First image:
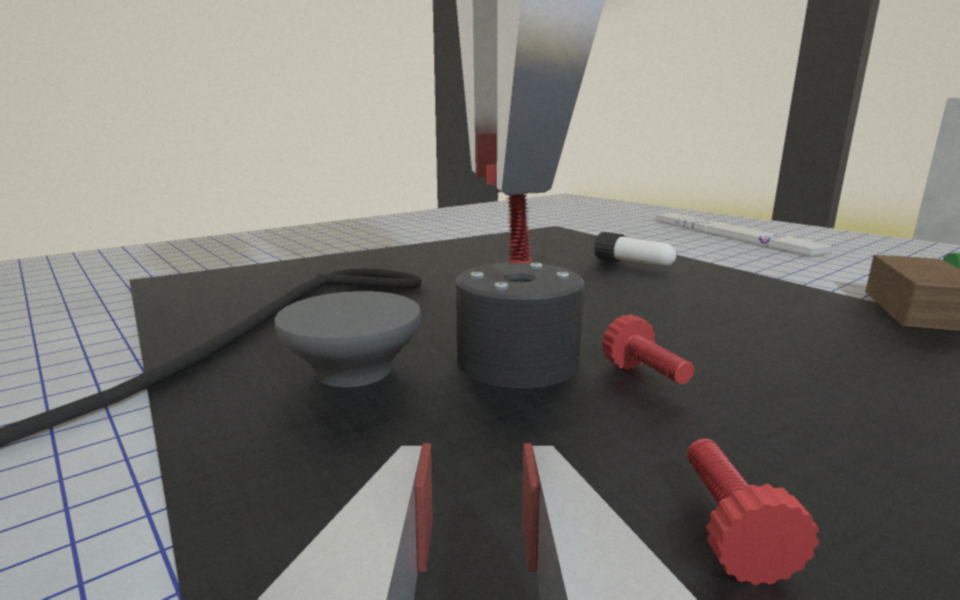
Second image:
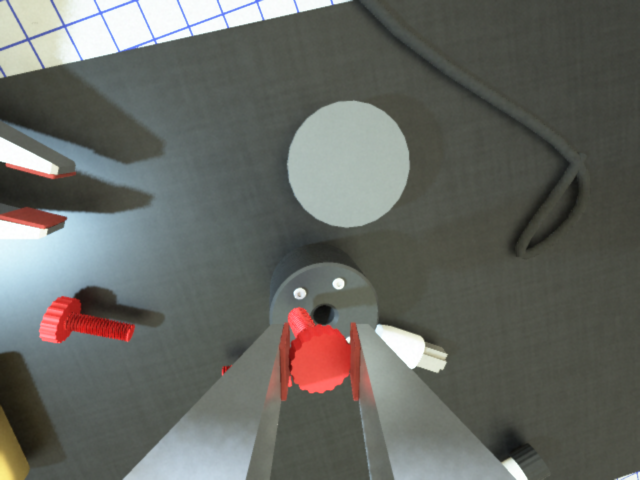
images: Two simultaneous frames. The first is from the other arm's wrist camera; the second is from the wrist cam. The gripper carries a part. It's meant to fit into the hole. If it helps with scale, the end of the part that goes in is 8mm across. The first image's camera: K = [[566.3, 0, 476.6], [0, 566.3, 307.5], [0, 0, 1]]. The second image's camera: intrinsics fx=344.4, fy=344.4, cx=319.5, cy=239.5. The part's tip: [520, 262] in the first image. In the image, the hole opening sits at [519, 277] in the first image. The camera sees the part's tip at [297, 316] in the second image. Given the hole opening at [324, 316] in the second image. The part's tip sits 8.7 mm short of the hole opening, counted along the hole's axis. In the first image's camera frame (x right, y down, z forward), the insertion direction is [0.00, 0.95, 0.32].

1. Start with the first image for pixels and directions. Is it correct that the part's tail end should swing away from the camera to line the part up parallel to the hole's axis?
no
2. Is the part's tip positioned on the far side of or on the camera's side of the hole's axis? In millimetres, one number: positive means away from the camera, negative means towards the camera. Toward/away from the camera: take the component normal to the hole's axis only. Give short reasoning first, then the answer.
The first image: tip at [520, 262], hole at [519, 277]
The second image: tip at [297, 316], hole at [324, 316]
Let g be the gap along the axis, d the offset away from the first image's camera, and s the offset to the right in the first image
s ≈ -0.1 mm
In the first image it looks 5.1 mm out along the axis: 0.96 g + 0.27 d = 5.1
In the second image it looks -9.5 mm across the axis (right is positive): 0.77 d - 0.63 s = -9.5
Solving: g = 8.8 mm, d = -12.4 mm
=> -12.4
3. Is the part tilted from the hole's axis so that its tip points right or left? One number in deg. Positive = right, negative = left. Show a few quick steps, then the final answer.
Tip at [520, 262]
20 mm back along its center line: [517, 201]
If it were straight, that would be at [521, 201]
The difference has a component of 4.1 px left
At about 3.1 px/mm, that's 4.1 / 3.1 = 1.3 mm
Its tail end leans asin(1.3 / 20) = 4° that way, so its tip points right
=> 4
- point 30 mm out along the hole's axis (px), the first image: [521, 192]
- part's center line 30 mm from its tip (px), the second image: [321, 360]
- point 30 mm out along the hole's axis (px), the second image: [337, 358]
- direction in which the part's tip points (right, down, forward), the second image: [-0.29, -0.22, 0.93]
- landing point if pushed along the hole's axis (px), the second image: [296, 307]
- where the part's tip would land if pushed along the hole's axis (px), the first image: [519, 287]
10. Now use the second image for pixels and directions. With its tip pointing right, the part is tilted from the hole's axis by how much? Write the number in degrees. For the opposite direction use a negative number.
-9
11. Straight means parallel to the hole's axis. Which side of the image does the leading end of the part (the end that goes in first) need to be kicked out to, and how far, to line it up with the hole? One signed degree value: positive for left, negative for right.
-9°
